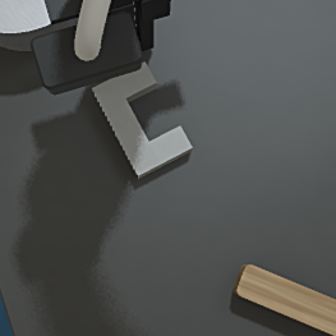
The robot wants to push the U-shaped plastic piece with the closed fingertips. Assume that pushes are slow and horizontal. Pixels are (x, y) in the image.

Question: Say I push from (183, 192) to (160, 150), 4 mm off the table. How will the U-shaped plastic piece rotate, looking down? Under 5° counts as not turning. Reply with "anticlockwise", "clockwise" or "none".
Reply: none
